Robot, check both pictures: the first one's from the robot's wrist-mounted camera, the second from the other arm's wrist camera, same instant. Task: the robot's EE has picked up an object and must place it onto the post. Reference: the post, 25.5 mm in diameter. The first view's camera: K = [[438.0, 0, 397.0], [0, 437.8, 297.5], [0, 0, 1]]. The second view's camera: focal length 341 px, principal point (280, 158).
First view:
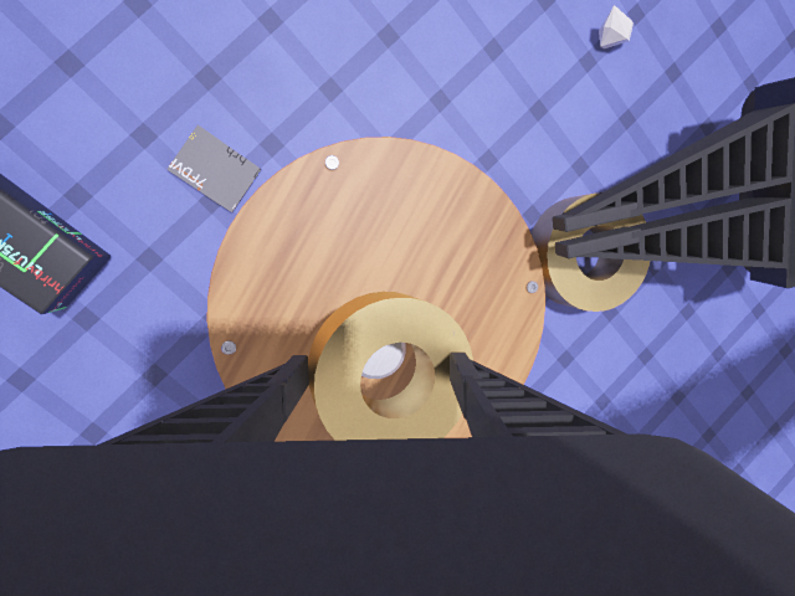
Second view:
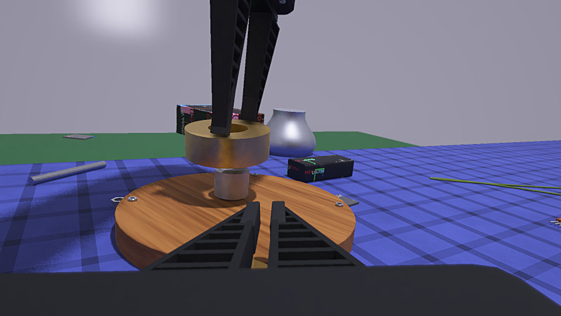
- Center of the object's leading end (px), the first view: (383, 365)
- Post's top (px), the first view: (377, 351)
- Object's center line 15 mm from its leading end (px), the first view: (394, 376)
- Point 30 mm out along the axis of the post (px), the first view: (392, 371)
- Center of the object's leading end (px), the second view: (228, 154)
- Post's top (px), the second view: (232, 166)
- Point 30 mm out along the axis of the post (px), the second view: (234, 126)
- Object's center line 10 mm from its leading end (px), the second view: (228, 141)
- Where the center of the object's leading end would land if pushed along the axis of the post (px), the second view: (227, 166)
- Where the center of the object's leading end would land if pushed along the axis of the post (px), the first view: (379, 359)

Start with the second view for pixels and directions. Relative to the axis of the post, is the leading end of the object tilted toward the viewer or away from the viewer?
Away

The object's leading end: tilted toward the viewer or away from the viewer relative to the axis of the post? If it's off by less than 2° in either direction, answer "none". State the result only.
Away

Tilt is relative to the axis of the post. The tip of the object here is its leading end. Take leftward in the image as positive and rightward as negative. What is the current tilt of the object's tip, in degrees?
-2°

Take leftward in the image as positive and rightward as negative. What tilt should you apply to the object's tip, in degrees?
2°
